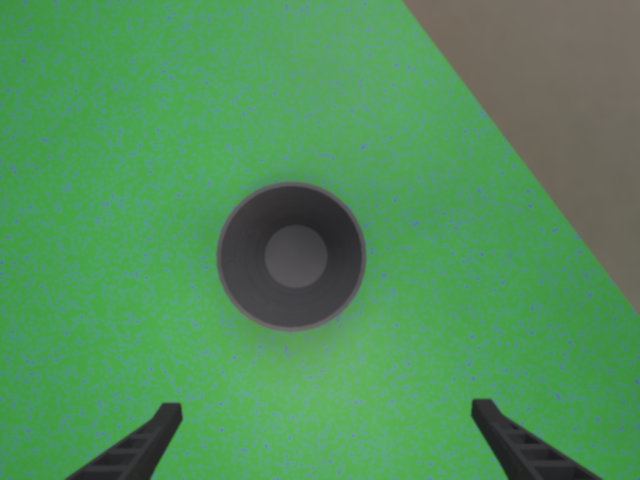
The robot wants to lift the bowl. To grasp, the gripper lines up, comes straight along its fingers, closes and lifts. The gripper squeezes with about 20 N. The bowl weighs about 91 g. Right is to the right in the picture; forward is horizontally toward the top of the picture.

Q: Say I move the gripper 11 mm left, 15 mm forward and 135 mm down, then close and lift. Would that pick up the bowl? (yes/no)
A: no

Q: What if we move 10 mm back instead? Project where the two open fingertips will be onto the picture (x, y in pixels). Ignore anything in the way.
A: [182, 438] and [471, 435]

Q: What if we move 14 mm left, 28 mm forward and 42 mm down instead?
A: [191, 316] and [404, 312]
